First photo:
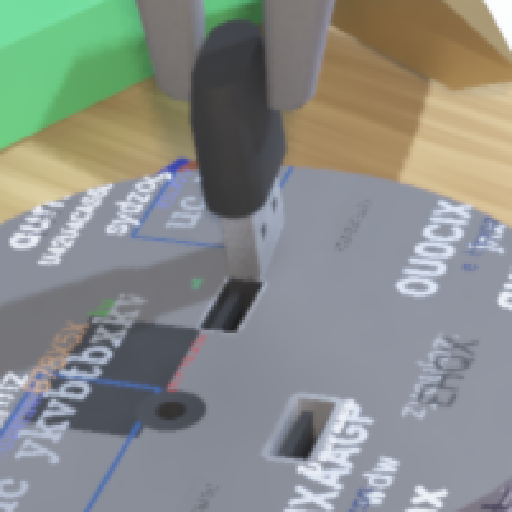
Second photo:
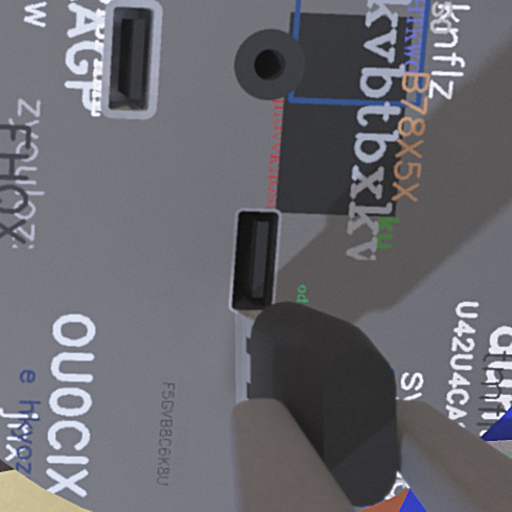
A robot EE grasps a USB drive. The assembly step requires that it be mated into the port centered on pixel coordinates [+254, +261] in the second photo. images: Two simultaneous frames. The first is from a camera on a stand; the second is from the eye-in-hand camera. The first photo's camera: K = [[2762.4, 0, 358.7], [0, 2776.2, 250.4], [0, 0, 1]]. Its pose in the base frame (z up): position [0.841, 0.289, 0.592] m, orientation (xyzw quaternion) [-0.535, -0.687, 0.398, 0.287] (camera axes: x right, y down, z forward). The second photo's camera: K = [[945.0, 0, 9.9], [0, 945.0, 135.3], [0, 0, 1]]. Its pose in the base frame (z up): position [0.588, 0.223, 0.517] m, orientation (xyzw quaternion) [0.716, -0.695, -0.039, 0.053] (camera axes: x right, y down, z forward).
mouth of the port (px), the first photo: (232, 305)
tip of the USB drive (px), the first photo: (257, 249)
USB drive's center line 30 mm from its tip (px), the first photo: (228, 65)
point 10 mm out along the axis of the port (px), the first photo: (227, 238)
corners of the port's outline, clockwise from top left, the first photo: (228, 277), (265, 282), (236, 334), (197, 329)
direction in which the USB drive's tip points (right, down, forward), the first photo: [0.10, 0.76, 0.65]
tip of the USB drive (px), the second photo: (253, 359)
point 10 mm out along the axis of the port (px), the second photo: (279, 284)
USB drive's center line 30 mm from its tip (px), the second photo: (352, 422)
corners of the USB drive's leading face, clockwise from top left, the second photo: (234, 310), (270, 310), (271, 408), (235, 408)
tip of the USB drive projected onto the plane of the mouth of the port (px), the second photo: (250, 355)
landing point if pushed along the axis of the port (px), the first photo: (258, 256)

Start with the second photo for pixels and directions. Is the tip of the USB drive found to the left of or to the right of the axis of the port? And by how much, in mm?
left, 0.2 mm

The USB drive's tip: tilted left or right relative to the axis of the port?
left

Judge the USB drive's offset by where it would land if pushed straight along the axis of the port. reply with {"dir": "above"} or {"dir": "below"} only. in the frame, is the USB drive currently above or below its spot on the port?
{"dir": "below"}

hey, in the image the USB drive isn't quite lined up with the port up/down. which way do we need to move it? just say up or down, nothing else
up

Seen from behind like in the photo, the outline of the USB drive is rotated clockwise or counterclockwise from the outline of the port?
counterclockwise

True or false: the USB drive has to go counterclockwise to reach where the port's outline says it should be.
False.

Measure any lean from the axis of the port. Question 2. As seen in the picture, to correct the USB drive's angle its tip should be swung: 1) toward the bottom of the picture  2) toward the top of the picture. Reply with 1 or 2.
2

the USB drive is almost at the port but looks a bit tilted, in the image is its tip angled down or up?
its tip is angled down.

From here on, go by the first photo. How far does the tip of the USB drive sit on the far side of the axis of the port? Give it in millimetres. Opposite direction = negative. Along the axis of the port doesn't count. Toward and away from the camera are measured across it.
11.5

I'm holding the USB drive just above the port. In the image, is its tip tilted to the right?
Yes

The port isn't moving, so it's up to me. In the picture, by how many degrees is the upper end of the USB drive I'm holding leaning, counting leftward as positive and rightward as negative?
5°
